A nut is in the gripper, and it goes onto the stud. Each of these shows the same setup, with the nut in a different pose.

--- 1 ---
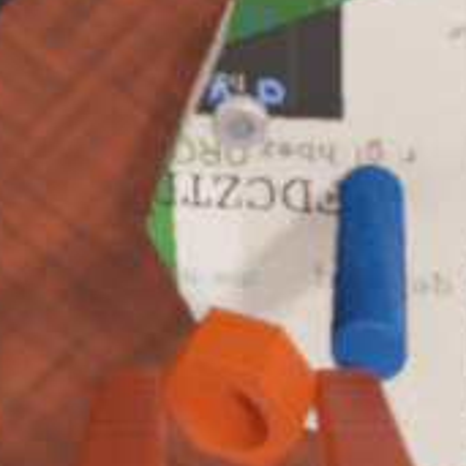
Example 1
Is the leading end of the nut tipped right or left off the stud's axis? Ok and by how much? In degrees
right, 15.1°
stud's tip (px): (368, 354)

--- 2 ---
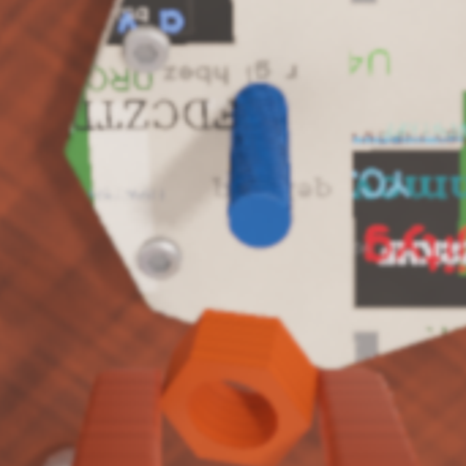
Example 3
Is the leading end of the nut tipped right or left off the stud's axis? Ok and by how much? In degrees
right, 9.7°
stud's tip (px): (259, 222)
